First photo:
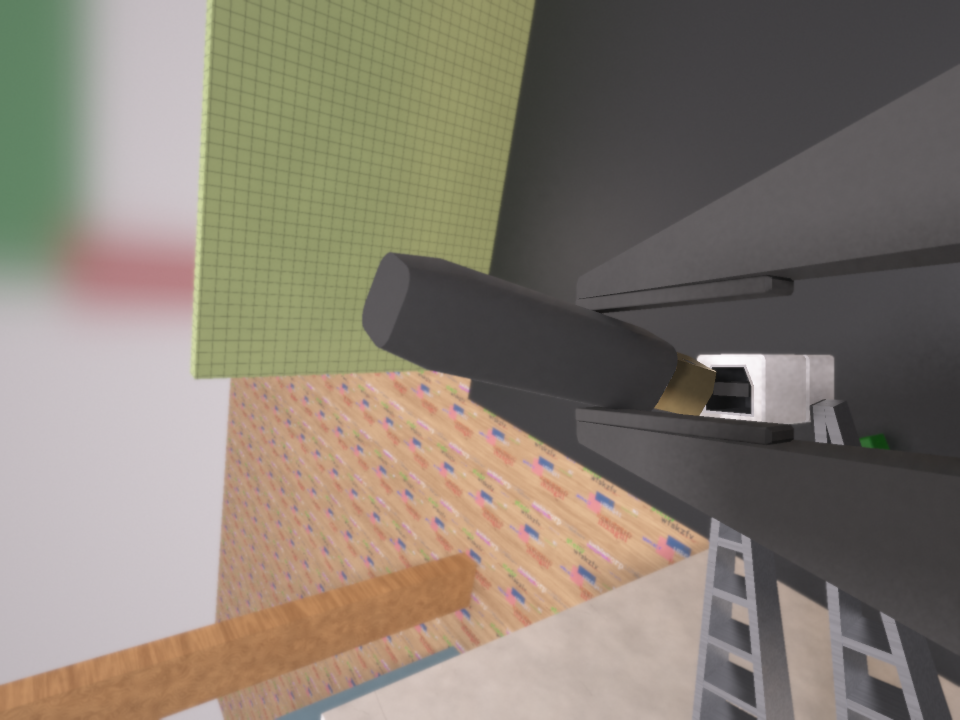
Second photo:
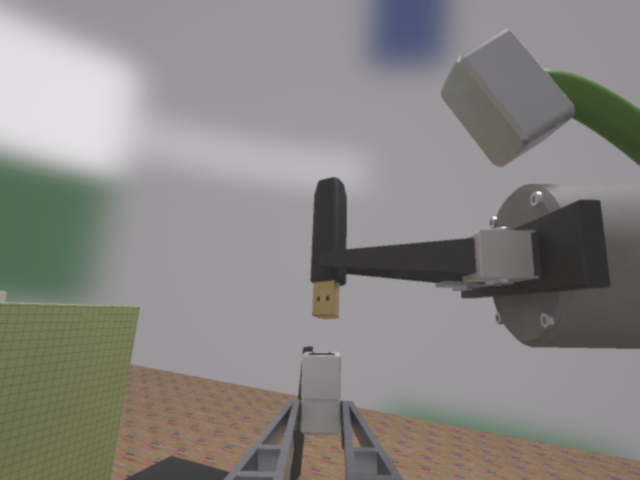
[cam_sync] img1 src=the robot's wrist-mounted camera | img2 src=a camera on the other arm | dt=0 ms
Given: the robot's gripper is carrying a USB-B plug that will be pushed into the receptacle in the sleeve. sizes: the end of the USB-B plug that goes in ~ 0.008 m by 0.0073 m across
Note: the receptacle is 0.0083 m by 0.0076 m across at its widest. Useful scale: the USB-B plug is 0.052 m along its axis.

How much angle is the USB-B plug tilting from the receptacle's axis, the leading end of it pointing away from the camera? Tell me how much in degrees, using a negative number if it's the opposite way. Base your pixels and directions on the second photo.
-11

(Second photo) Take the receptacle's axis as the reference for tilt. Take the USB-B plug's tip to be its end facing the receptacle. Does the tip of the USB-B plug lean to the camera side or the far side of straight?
It leans to the camera side, by 11°.

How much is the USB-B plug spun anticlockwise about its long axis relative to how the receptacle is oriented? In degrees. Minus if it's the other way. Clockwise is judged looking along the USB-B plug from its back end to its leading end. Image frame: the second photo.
-26

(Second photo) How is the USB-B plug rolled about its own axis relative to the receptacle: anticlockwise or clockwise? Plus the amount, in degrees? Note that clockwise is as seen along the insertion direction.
26 degrees clockwise

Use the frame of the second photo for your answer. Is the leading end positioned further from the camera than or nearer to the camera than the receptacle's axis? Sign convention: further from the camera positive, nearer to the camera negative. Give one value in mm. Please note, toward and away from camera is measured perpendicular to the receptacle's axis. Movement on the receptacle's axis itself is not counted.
1.1

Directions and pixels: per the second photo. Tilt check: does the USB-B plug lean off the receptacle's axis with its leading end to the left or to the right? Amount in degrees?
1 degree left

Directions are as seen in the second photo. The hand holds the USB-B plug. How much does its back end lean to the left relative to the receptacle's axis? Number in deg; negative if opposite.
-1

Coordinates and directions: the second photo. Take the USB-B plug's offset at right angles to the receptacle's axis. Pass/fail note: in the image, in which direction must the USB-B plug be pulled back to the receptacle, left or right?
Left

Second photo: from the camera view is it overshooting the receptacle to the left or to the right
to the right
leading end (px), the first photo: (691, 384)
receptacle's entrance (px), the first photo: (727, 389)
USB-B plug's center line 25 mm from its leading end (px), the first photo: (575, 352)
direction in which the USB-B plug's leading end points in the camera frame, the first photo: [0.81, 0.19, 0.55]
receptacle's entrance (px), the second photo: (321, 353)
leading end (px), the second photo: (327, 317)
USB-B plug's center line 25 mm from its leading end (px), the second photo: (329, 249)
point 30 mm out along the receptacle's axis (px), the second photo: (323, 264)
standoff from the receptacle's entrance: 12.0 mm
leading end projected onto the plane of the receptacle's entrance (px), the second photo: (326, 353)
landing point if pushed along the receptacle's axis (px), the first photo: (737, 383)
